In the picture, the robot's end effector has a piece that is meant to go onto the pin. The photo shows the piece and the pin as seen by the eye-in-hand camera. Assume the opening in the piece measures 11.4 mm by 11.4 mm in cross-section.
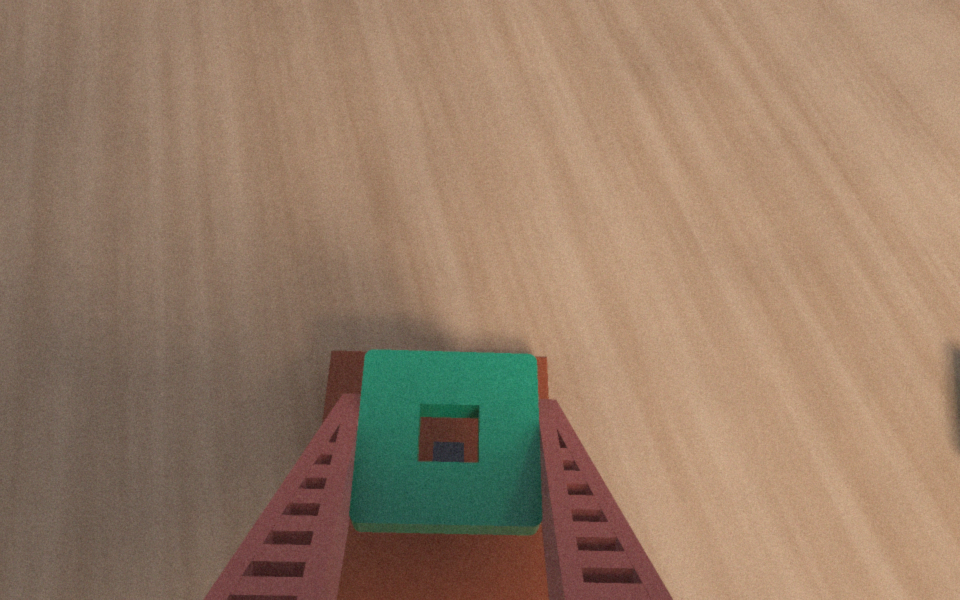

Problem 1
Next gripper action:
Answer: It's lined up and straight, so slide it straight on.

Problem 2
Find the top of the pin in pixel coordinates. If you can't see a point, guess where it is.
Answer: (448, 456)

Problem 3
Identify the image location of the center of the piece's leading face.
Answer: (448, 445)

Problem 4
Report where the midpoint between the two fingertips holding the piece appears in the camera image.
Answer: (449, 413)

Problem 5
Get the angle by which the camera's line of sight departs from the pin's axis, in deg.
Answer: 19 deg

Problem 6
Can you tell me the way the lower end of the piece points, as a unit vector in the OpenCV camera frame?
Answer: [-0.05, 0.52, 0.85]

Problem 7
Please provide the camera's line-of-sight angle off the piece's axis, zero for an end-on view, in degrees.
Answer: 20 deg

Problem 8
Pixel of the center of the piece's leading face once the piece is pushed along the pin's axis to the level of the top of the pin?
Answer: (448, 450)

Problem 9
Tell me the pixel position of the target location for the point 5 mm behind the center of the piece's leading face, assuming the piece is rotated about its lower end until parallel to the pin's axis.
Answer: (448, 435)
